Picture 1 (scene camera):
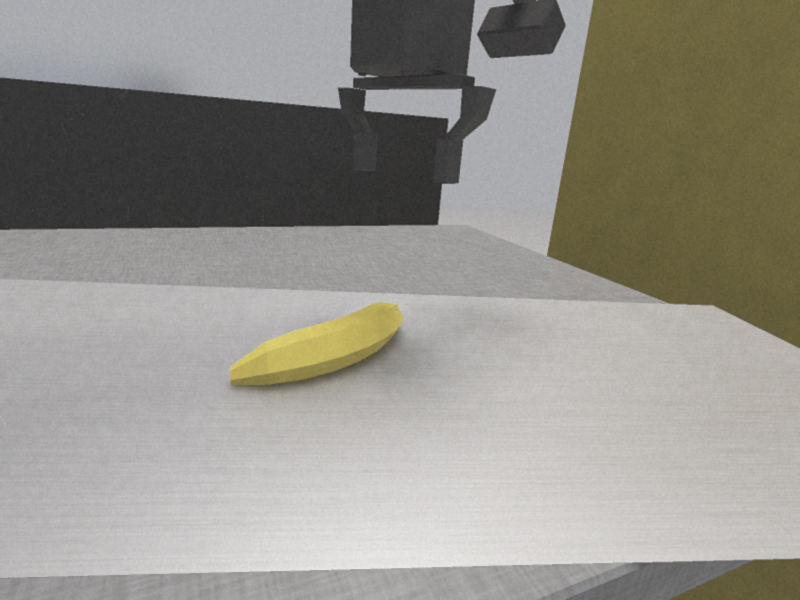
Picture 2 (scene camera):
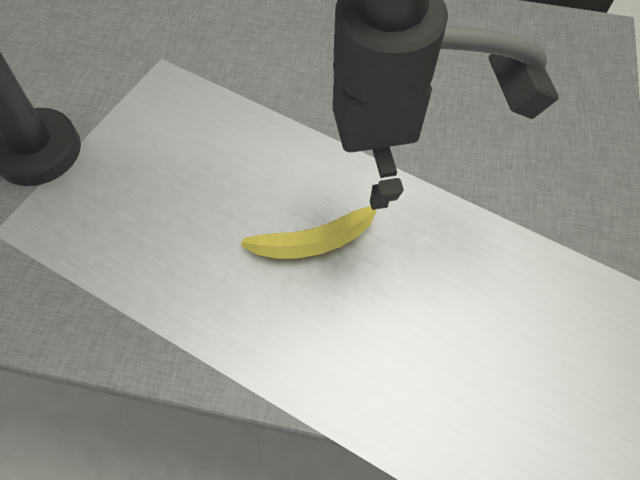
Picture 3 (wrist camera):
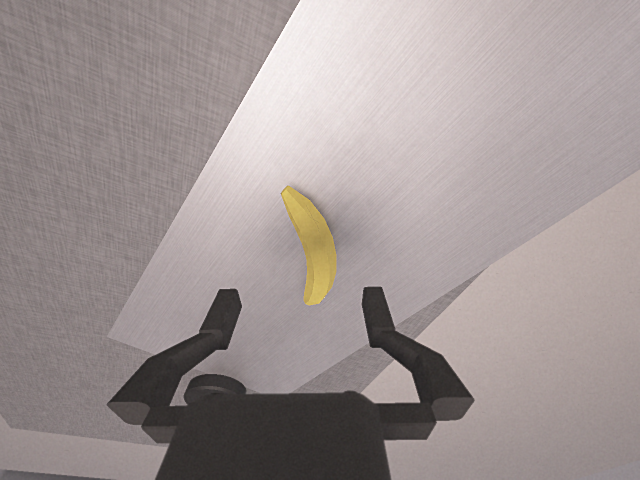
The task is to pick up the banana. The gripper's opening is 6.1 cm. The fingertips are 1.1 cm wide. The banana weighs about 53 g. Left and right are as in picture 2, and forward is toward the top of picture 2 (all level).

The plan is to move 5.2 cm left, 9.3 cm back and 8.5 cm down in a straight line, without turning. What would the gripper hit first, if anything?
Nothing
